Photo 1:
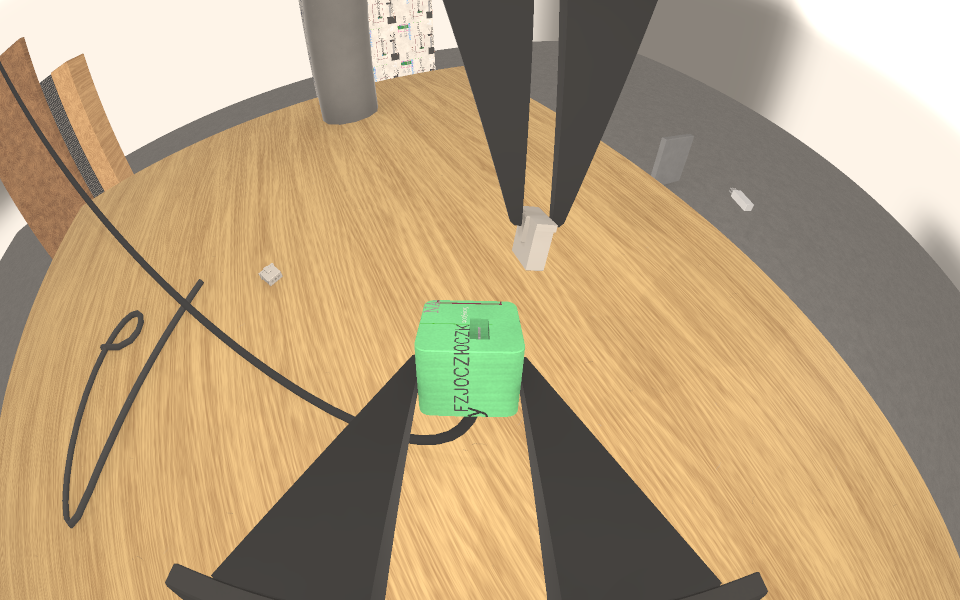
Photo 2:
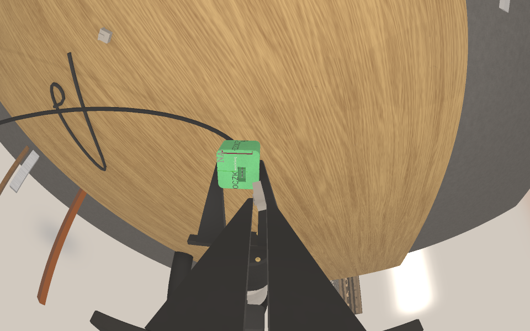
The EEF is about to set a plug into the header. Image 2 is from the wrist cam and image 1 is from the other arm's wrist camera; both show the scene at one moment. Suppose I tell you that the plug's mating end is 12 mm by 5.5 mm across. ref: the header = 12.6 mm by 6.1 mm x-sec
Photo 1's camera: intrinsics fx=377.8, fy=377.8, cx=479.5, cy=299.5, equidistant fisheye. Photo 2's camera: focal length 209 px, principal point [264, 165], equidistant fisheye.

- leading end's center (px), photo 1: [526, 260]
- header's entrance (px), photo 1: [479, 328]
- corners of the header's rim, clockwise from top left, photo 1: [469, 318], [488, 318], [489, 339], [469, 339]
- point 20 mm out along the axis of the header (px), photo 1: [481, 268]
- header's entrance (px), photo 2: [241, 174]
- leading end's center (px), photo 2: [258, 188]
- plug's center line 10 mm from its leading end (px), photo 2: [259, 197]
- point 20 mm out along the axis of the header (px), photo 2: [239, 187]
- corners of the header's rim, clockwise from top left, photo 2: [237, 166], [245, 167], [245, 181], [238, 181]
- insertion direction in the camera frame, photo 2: [-0.01, -0.40, 0.92]
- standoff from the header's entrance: 22 mm
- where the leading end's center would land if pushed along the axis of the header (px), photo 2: [258, 174]
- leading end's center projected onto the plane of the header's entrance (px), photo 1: [521, 327]

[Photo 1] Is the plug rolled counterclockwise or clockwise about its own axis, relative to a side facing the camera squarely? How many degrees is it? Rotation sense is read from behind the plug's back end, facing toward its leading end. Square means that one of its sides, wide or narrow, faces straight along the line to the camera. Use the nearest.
counterclockwise, 26.5°

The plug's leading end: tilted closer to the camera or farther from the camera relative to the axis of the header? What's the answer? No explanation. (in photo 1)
farther

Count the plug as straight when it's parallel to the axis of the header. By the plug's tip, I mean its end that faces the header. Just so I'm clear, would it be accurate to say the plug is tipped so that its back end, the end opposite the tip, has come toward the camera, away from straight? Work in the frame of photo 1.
Yes

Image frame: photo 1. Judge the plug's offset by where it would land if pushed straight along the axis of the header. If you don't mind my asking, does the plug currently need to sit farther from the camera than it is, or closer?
closer

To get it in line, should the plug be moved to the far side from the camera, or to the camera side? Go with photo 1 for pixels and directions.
To the camera side, 2 mm.

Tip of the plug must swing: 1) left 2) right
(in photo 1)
2

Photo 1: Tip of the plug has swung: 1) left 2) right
1

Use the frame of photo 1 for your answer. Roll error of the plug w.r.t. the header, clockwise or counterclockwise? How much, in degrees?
counterclockwise, 14.2°

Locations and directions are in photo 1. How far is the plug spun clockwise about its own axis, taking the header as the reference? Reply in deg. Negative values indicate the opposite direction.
-14.2

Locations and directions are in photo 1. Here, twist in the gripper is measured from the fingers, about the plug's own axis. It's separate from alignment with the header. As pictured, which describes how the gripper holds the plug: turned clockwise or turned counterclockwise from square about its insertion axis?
It's held turned counterclockwise from square.

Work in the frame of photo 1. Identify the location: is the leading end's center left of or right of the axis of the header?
right

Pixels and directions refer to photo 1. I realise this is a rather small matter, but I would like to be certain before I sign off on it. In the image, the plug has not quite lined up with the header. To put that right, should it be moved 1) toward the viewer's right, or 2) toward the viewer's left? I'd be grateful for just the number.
2

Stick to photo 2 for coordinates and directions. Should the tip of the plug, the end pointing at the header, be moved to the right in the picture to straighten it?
Yes

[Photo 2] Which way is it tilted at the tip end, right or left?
left
